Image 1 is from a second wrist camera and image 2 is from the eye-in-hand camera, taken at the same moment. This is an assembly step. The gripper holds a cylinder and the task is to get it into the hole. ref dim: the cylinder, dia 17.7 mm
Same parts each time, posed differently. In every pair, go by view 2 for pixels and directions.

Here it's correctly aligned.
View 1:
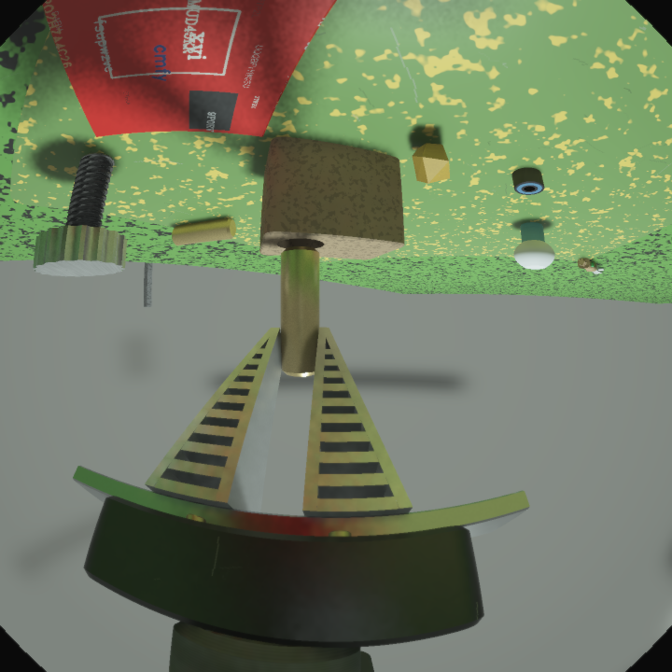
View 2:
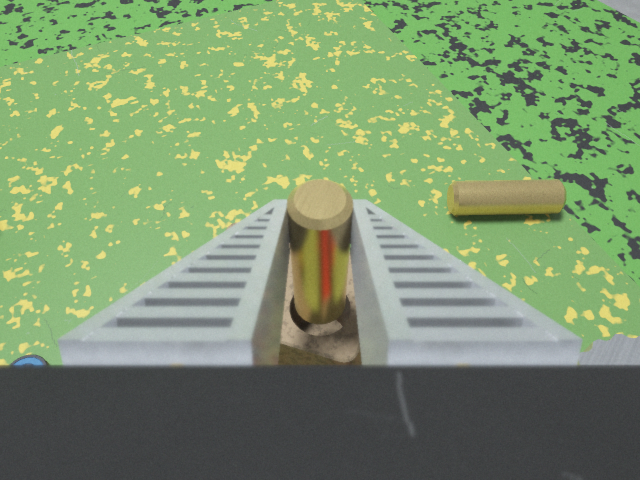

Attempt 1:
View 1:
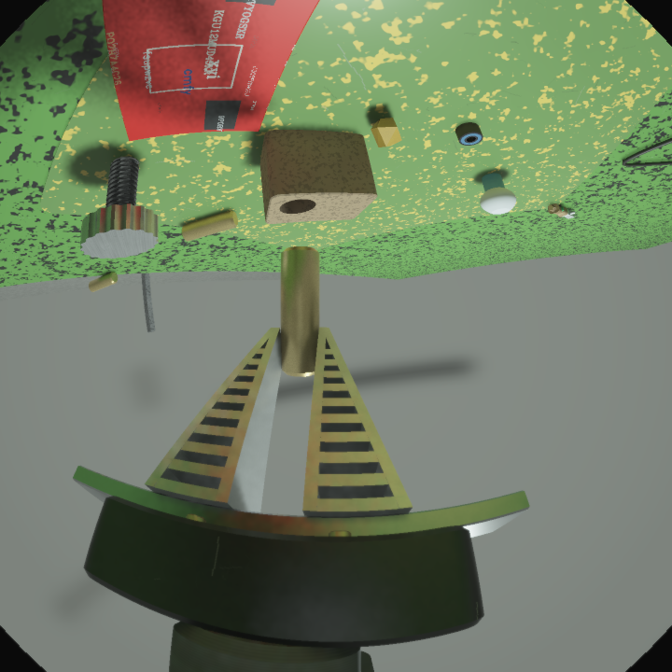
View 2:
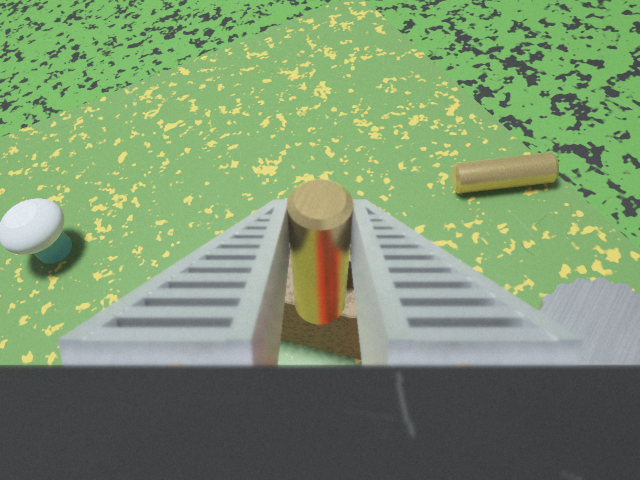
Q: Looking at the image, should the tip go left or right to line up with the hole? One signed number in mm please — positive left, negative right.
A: -8
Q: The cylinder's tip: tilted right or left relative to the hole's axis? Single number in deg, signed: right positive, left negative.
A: -9
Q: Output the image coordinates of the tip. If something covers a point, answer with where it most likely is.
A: (319, 304)
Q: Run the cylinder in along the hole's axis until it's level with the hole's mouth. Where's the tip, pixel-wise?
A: (332, 345)
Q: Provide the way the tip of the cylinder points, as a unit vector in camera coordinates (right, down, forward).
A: [0.00, 0.59, 0.81]

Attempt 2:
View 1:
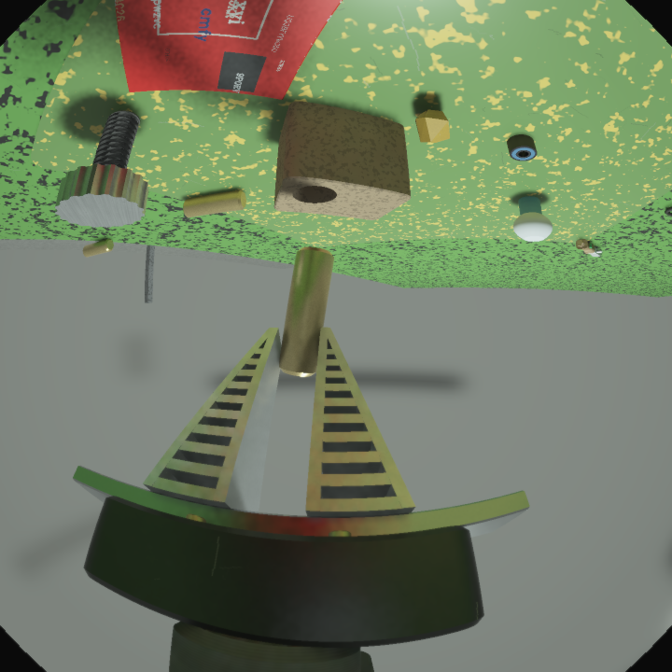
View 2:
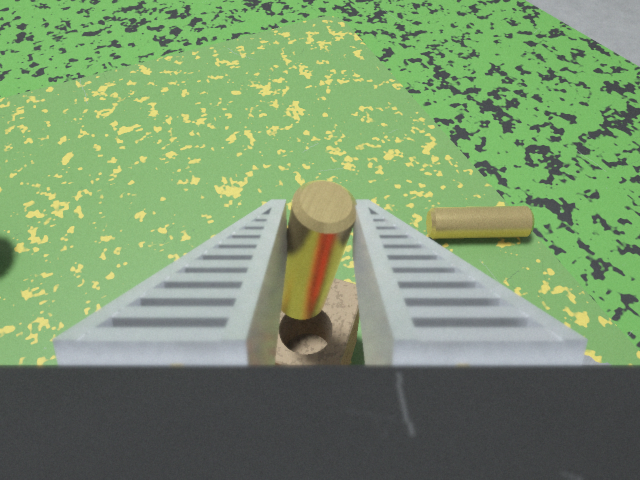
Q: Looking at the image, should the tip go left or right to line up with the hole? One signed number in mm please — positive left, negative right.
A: -2
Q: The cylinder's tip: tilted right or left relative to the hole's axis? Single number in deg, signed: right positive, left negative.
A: -9
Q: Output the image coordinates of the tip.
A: (300, 298)
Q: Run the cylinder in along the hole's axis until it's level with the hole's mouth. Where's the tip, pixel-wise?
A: (302, 335)
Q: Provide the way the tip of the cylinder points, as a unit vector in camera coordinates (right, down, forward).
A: [-0.15, 0.54, 0.82]

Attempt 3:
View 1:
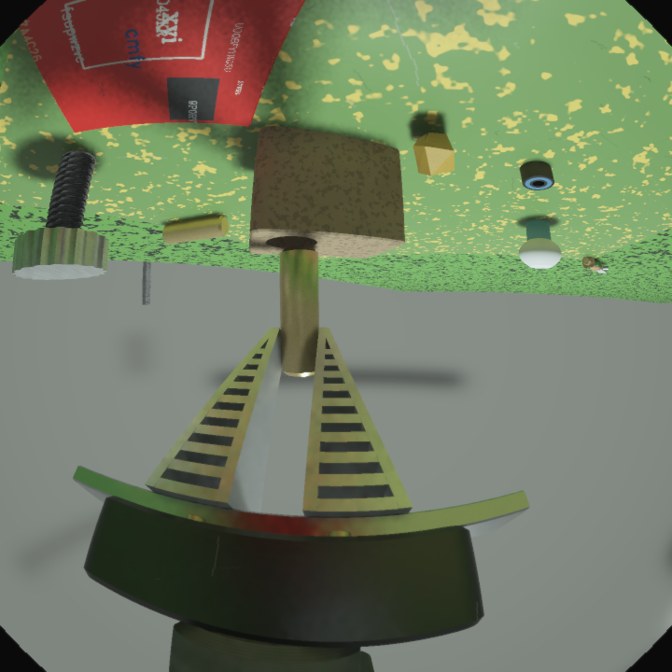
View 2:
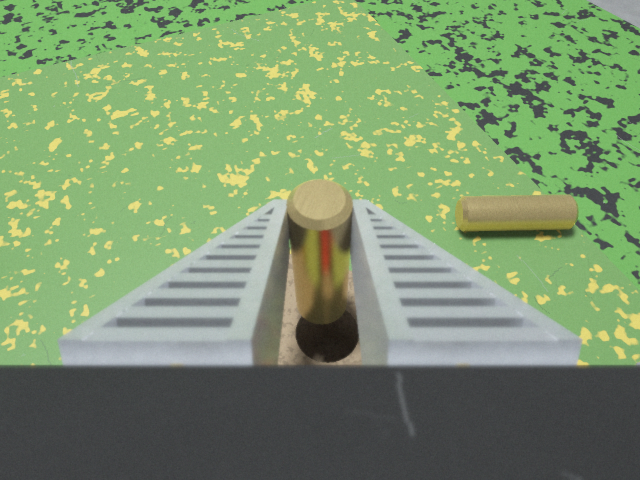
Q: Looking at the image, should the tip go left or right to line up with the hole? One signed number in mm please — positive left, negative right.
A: -2
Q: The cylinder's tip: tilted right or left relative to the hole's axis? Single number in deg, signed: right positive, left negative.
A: 1
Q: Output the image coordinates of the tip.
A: (321, 304)
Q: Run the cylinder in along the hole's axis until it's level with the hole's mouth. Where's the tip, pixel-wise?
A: (321, 305)
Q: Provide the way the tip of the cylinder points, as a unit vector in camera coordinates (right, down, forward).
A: [0.01, 0.59, 0.81]

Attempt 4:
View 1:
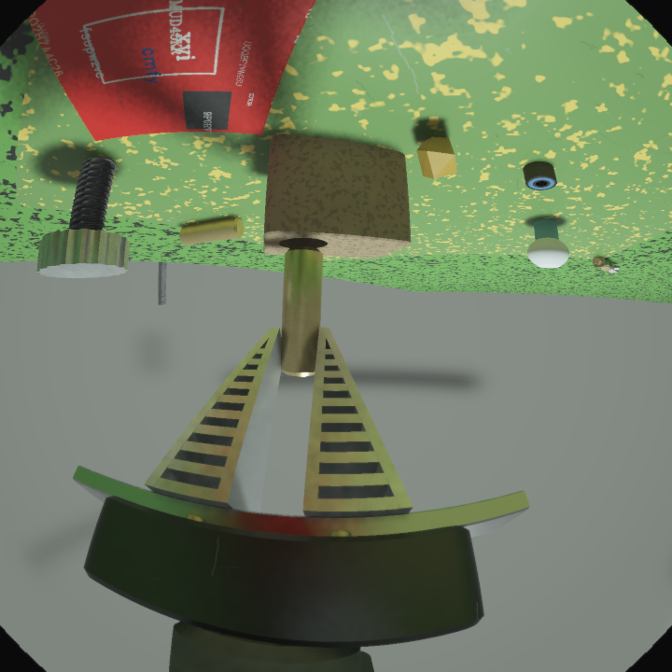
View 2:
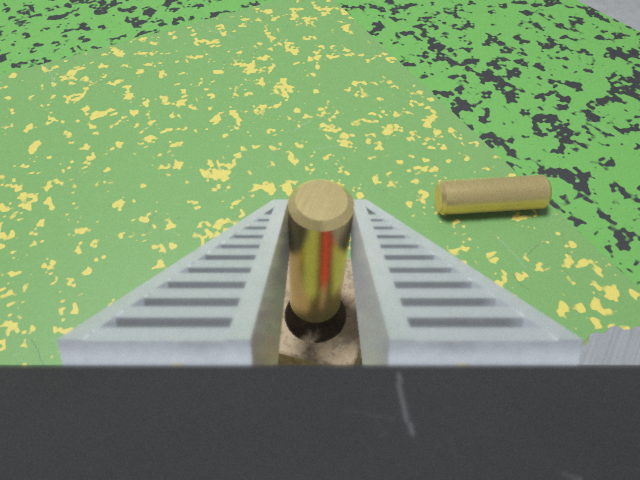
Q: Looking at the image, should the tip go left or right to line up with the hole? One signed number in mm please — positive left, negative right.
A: 0
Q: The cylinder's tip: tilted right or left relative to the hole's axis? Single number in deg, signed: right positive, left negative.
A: -2
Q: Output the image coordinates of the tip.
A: (315, 302)
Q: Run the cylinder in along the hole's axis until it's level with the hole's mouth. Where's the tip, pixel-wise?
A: (315, 305)
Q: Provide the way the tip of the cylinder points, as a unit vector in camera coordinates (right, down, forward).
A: [-0.04, 0.57, 0.82]

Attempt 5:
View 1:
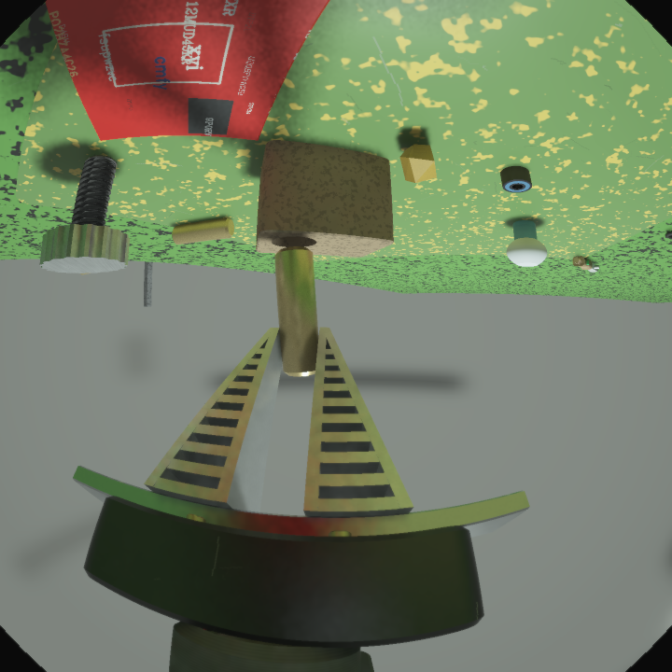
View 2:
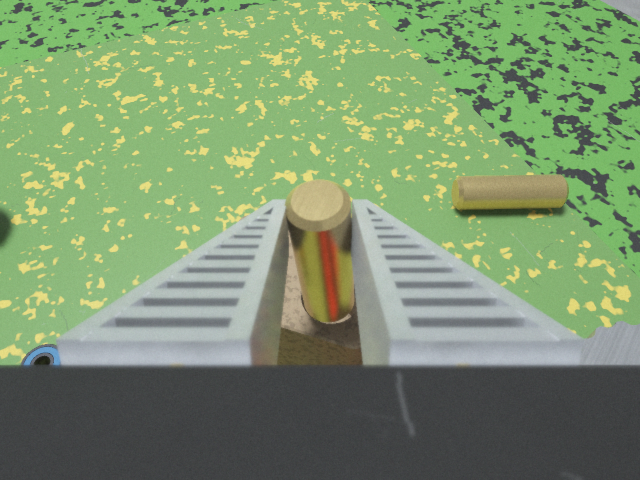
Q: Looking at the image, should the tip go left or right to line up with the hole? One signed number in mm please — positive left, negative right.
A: 0
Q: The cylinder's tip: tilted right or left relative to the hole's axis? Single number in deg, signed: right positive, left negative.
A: 4
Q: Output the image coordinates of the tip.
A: (329, 302)
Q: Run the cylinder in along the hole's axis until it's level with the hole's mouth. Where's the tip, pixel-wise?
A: (329, 309)
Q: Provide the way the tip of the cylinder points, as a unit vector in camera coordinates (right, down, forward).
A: [0.07, 0.57, 0.82]
